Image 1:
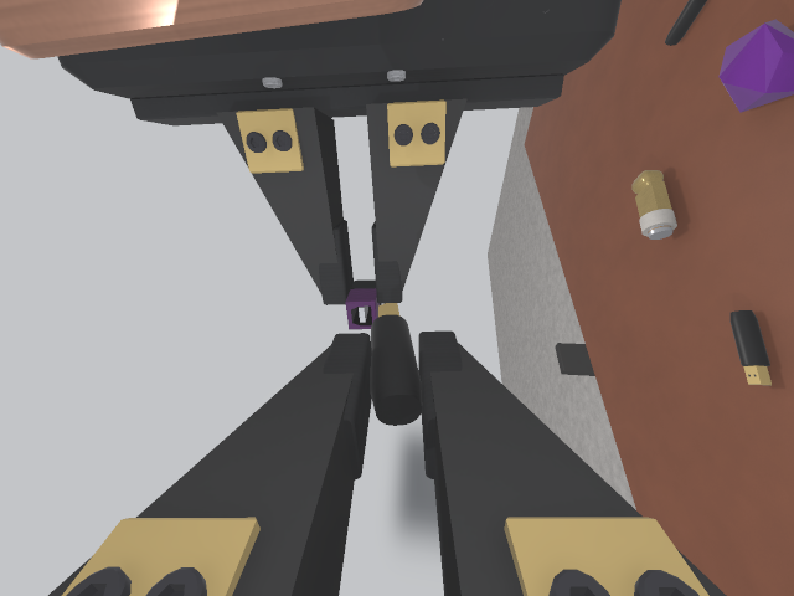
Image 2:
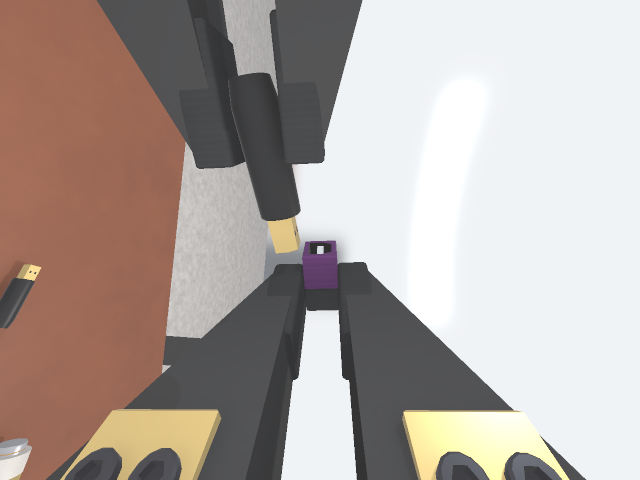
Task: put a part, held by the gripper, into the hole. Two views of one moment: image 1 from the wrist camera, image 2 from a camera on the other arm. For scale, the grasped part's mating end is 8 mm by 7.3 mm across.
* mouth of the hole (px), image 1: [361, 316]
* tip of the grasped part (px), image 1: [387, 312]
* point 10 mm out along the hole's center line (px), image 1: [358, 329]
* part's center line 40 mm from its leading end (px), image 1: [395, 383]
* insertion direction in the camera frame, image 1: [0.02, -0.43, 0.90]
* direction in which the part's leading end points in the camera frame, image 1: [-0.08, -0.42, 0.91]
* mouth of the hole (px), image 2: [320, 247]
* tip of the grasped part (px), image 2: [289, 247]
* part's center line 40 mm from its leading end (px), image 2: [258, 117]
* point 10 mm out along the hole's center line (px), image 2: [318, 221]
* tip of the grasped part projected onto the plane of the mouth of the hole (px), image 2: [289, 252]
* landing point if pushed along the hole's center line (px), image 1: [388, 310]
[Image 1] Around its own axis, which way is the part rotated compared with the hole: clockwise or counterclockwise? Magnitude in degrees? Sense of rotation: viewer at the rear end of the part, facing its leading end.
clockwise, 2°
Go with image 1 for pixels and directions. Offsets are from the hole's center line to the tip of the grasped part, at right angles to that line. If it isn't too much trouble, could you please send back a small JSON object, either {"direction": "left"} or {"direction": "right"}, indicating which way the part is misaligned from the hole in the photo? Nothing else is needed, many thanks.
{"direction": "right"}
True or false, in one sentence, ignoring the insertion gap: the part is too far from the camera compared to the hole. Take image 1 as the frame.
False, it is not too far from the camera.
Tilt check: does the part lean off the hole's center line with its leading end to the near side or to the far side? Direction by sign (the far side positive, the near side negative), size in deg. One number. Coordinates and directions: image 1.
2
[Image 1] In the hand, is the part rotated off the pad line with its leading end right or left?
left
